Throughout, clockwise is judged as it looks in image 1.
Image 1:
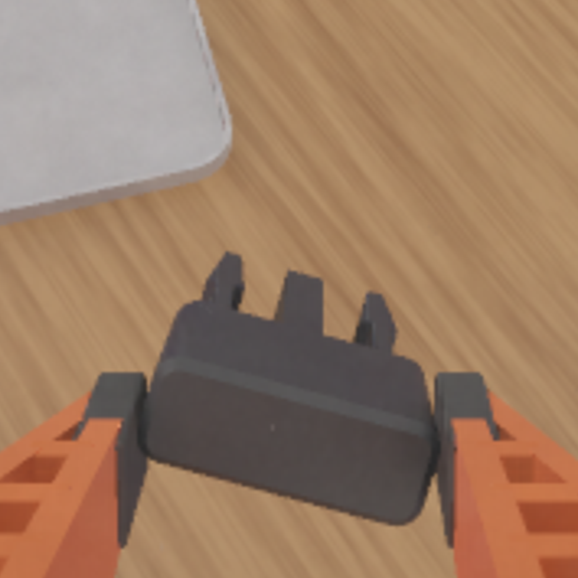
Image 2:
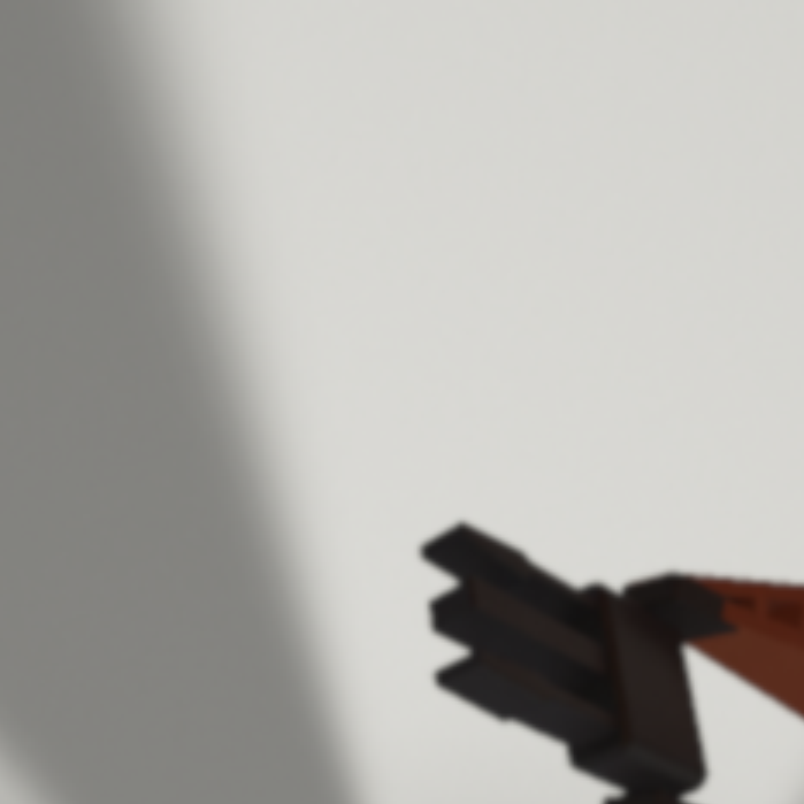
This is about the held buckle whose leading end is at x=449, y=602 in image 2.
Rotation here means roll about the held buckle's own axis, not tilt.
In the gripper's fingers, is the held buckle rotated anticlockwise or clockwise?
Clockwise
